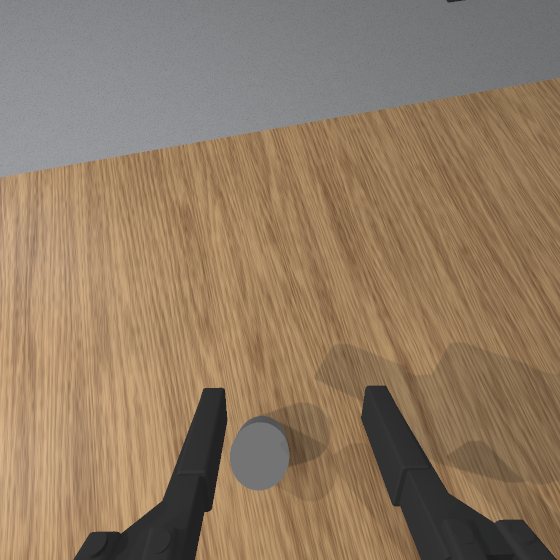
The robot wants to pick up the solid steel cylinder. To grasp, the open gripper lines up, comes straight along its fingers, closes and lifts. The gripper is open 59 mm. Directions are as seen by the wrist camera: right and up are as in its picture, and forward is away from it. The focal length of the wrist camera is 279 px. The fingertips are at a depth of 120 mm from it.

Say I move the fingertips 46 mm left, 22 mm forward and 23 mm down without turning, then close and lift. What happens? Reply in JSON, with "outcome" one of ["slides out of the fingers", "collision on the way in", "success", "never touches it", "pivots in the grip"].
{"outcome": "collision on the way in"}

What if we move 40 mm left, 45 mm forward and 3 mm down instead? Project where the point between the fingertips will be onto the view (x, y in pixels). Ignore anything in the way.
[223, 375]

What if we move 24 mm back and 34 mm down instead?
[298, 530]

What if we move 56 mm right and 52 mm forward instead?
[381, 366]

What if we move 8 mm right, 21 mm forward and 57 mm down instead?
[309, 497]

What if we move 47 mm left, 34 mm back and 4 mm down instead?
[149, 465]

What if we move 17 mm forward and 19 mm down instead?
[293, 426]

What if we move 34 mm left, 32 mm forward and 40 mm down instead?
[228, 451]

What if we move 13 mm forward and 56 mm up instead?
[293, 273]
